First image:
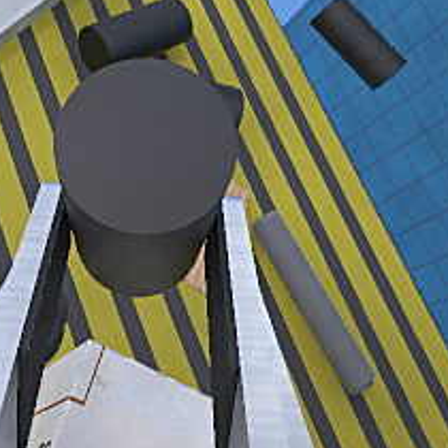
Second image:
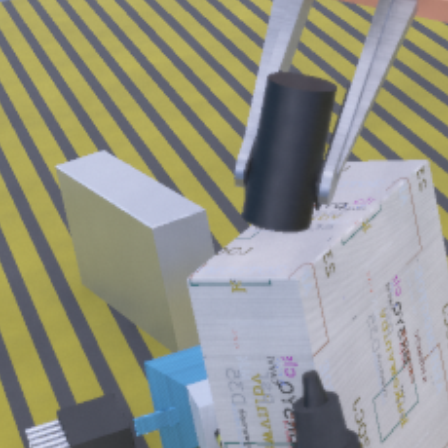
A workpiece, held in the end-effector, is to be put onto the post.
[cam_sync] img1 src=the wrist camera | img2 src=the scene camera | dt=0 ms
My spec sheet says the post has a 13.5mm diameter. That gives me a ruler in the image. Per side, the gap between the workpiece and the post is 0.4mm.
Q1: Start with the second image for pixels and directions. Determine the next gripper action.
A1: Tilt the workpiece's back end 21° to the left, pivoting on its leading end. Move the workpiece 0.001 m to the right and 0.001 m nearer to the camera. Then slide it straight on.
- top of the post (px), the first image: (49,298)
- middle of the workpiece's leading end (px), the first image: (138,231)
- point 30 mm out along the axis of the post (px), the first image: (103,250)
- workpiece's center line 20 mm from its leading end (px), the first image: (142,191)
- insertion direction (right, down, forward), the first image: [-0.38, 0.51, 0.77]
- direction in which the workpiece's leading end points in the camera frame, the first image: [-0.03, 0.46, 0.89]
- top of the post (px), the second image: (309,373)
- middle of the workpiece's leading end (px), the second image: (276,221)
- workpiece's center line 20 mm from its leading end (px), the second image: (290,146)
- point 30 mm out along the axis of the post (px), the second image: (288,267)
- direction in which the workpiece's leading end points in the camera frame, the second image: [-0.20, 0.97, 0.11]
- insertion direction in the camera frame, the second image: [0.15, 0.96, 0.22]
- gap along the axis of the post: 0.042 m
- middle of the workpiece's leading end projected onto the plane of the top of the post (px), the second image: (306,372)
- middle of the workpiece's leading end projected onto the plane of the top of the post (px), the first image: (54,304)
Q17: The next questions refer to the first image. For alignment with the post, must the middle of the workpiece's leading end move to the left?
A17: yes
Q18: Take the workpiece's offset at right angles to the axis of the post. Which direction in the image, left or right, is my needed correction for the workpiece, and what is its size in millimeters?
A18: Left, 1 mm
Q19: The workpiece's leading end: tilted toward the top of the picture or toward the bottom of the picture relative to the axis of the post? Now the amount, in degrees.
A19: 6° up
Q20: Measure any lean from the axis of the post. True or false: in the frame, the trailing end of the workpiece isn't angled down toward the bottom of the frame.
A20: False
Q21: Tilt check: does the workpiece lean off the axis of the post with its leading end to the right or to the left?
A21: right
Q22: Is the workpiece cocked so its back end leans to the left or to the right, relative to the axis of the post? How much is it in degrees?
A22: 20° left
